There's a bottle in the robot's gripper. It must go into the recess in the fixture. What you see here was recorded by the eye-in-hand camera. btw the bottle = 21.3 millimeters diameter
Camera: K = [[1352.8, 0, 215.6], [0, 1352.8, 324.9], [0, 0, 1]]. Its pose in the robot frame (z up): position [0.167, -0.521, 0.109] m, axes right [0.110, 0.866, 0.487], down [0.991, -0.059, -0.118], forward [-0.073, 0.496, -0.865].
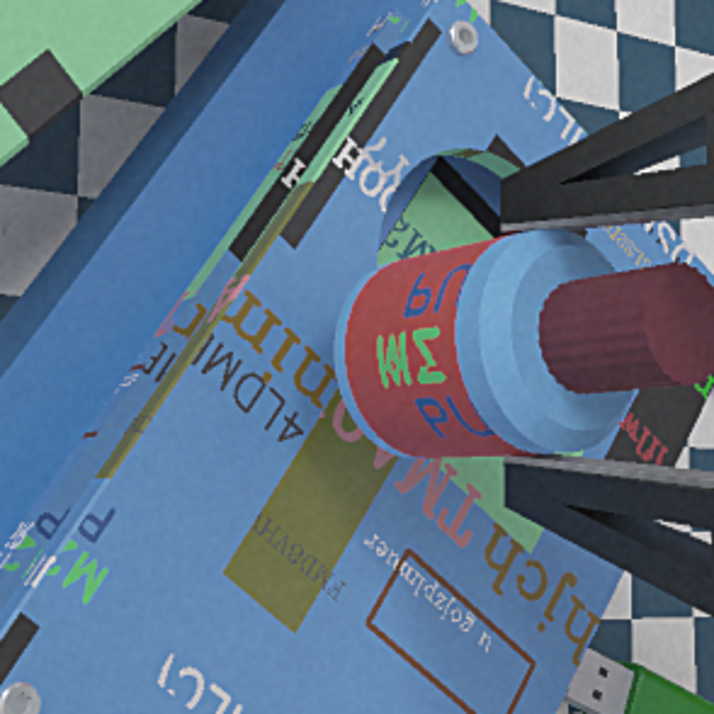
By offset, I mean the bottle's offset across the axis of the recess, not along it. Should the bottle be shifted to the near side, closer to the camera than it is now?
No
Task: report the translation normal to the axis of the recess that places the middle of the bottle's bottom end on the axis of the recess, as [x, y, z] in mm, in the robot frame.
[-10.7, 21.6, 0.0]
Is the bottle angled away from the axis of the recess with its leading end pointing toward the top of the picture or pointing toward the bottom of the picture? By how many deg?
up, 1°
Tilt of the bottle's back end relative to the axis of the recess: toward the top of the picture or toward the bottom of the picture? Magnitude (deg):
down, 1°
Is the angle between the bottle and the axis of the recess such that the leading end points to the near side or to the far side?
near side
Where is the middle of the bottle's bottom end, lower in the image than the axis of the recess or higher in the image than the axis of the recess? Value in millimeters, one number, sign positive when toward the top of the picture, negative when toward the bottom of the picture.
-8.5
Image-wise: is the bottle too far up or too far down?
Too far down
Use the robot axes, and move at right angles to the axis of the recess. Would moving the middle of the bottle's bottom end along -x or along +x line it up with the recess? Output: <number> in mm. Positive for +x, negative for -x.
-10.7
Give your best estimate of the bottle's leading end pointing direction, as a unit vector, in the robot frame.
[-0.01, -0.06, -1.00]
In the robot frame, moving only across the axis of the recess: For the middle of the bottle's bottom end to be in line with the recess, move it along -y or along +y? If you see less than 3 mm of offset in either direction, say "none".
+y
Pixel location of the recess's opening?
(479,270)
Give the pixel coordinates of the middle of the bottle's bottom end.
(400,360)
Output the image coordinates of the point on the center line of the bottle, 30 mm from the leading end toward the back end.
(617,332)
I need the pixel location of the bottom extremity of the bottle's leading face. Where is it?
(415,438)
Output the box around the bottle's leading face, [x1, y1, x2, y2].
[337, 282, 459, 440]
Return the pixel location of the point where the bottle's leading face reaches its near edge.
(339,374)
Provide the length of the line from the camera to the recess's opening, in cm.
17.1 cm
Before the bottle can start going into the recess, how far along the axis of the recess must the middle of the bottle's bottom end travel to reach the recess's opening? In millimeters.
10.3 mm
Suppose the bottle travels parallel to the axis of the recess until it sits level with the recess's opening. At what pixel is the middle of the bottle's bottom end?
(346,369)
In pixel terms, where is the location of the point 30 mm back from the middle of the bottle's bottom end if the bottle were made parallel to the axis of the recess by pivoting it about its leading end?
(603,328)
